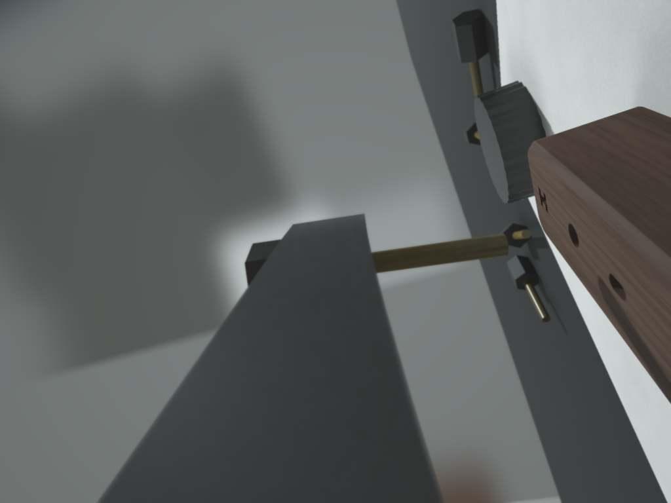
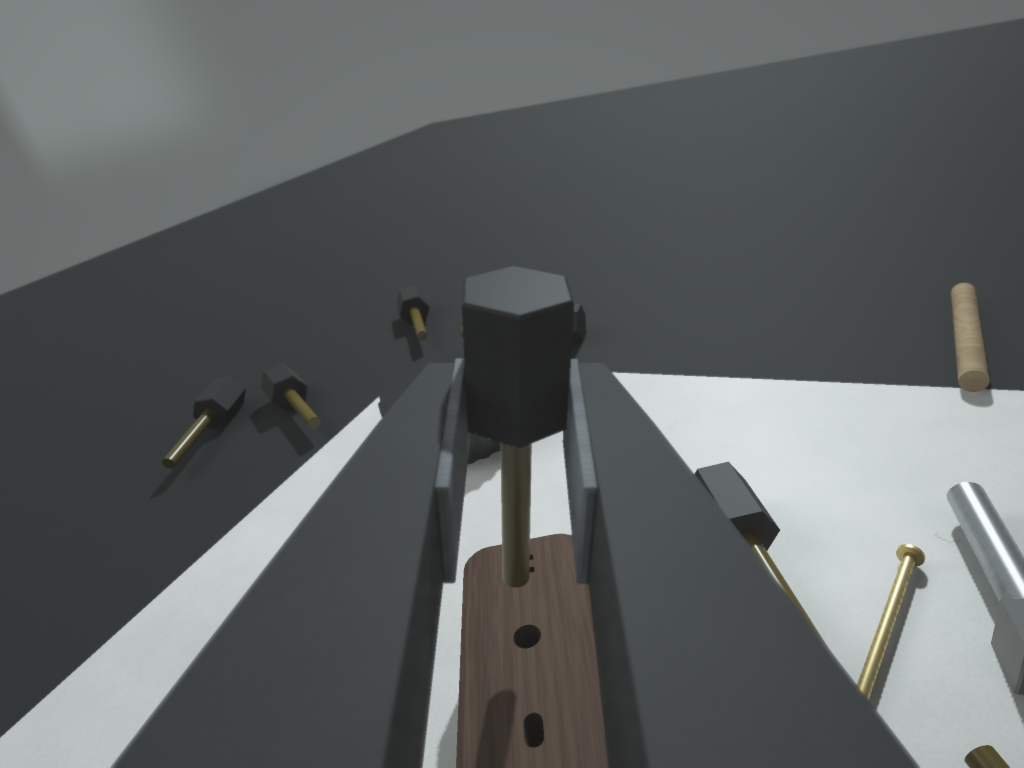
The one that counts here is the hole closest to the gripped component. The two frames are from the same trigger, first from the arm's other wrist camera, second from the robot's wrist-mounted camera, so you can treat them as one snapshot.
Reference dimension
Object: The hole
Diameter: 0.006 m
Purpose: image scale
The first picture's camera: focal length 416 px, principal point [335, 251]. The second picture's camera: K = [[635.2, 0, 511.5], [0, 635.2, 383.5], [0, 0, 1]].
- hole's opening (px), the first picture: [573, 235]
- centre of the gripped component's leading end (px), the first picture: [504, 244]
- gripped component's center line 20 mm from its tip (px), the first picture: [424, 255]
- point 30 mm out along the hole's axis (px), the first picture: [447, 269]
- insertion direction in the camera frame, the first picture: [0.92, -0.28, -0.26]
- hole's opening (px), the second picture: [527, 636]
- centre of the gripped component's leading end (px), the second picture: [515, 576]
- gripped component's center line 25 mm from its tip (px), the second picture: [516, 485]
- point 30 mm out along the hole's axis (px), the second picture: [495, 532]
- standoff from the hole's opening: 14.9 mm
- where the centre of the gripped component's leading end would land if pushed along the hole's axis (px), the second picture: [530, 625]
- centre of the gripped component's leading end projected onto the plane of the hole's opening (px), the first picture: [568, 227]
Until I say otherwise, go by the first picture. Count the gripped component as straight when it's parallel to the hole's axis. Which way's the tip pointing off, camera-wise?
Away from the camera.
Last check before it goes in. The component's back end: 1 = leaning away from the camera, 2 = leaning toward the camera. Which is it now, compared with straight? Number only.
2
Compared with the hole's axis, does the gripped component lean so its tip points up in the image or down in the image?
down
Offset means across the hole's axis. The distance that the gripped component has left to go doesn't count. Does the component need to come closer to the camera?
Yes.
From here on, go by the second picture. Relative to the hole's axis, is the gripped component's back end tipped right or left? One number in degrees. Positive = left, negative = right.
-11
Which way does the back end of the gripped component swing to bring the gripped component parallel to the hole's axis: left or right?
left
